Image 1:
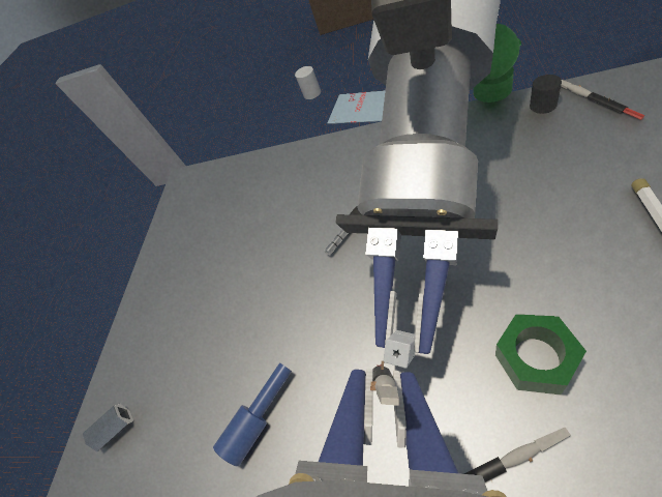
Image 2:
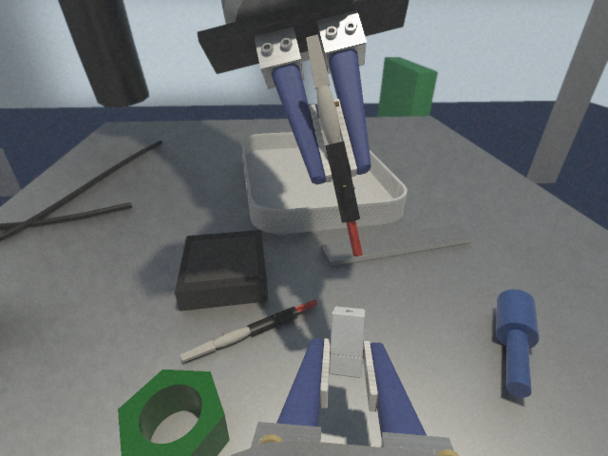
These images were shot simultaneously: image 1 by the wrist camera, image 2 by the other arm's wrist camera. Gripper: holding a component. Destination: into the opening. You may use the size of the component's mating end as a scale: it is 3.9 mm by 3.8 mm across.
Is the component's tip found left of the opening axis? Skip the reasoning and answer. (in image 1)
yes

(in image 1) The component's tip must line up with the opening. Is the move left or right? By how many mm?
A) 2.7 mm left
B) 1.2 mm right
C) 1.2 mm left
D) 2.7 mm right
D

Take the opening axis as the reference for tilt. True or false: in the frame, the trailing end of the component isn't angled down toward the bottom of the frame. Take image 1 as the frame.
True

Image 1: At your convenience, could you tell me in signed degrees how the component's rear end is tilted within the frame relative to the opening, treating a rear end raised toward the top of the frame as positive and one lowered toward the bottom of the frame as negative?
+12°

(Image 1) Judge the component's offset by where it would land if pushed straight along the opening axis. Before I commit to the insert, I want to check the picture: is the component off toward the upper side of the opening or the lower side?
It's off toward the lower side in the picture.

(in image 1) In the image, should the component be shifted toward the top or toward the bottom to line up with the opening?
Toward the top

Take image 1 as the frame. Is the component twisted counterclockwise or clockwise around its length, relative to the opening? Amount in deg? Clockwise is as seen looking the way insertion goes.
Can't tell exactly from this view: somewhere between 2 degrees clockwise and 29 degrees counterclockwise. A closer look or another angle would help.

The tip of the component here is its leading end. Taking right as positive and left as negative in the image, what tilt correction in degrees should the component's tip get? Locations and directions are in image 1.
16°
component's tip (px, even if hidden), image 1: [380, 367]
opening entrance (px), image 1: [396, 353]
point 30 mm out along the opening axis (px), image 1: [381, 371]
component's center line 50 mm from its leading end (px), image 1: [384, 382]
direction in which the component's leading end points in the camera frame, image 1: [0.09, 0.22, 0.97]
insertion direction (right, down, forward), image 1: [0.37, 0.01, 0.93]
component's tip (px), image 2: [358, 255]
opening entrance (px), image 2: [349, 310]
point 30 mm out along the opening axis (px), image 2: [353, 236]
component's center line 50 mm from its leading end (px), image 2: [332, 131]
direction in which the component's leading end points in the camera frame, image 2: [0.23, 0.96, 0.19]
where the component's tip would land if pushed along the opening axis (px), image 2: [355, 310]
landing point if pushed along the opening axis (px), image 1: [391, 354]

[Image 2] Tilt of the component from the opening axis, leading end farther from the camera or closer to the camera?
farther
